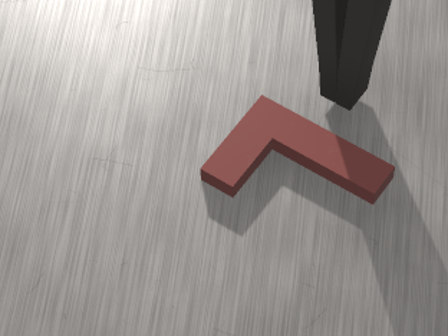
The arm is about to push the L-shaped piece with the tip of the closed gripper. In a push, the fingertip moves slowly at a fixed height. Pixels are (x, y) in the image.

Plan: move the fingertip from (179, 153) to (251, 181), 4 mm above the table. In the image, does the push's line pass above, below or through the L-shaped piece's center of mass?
Below it

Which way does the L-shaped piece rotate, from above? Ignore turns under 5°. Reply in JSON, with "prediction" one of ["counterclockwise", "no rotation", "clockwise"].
{"prediction": "counterclockwise"}
